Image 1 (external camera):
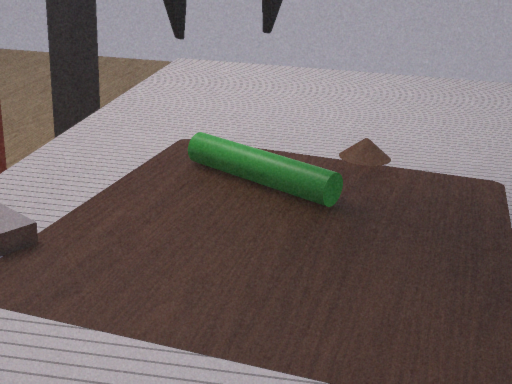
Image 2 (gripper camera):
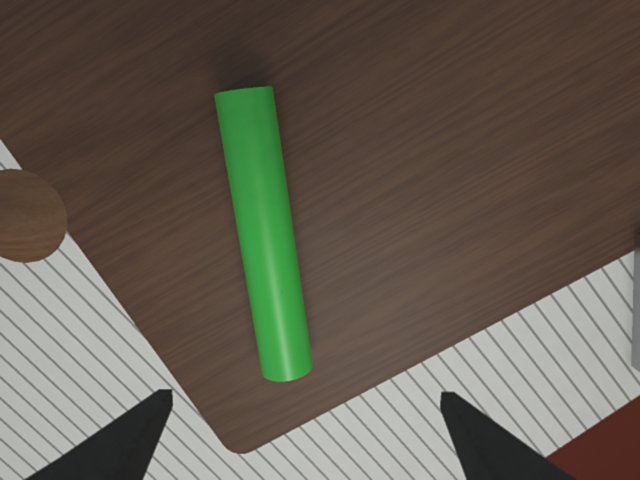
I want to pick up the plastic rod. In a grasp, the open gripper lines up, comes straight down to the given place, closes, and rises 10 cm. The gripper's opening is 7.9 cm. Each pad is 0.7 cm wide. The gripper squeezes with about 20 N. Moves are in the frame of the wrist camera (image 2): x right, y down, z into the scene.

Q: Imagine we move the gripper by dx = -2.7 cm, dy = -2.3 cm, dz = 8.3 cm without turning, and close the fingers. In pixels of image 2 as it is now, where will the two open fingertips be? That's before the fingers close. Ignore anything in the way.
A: (166, 290) and (338, 292)

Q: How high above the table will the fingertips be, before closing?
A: 2.5 cm

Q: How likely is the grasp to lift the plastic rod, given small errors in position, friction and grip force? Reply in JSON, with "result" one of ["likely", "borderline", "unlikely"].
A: {"result": "unlikely"}
